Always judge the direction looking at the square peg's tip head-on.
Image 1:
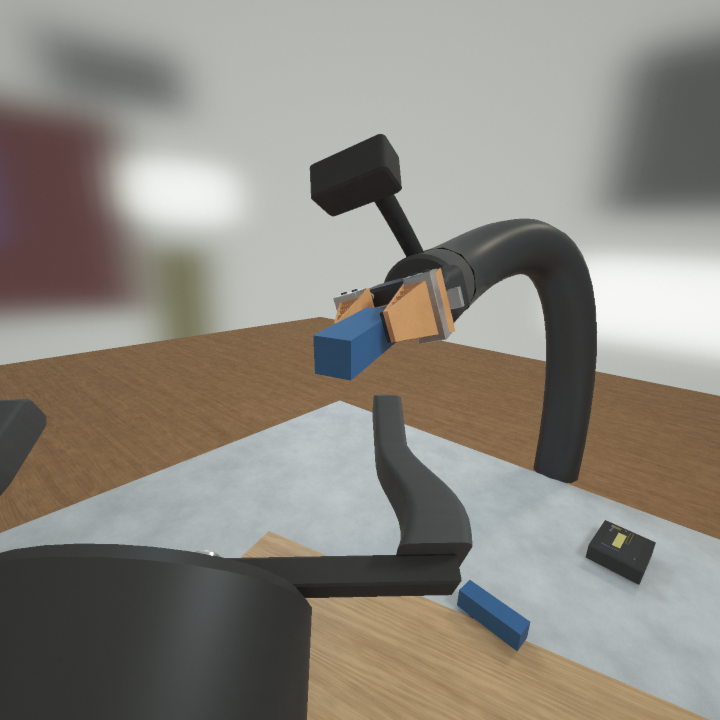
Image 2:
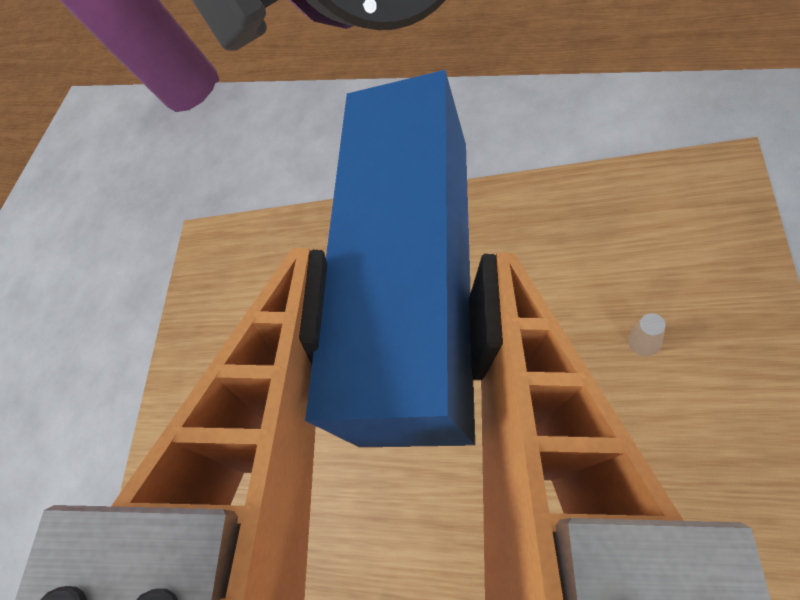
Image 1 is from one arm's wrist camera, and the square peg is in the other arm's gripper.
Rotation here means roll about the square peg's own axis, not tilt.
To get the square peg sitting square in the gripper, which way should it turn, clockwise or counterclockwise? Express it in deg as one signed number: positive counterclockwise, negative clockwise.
+18
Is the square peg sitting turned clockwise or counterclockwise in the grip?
clockwise
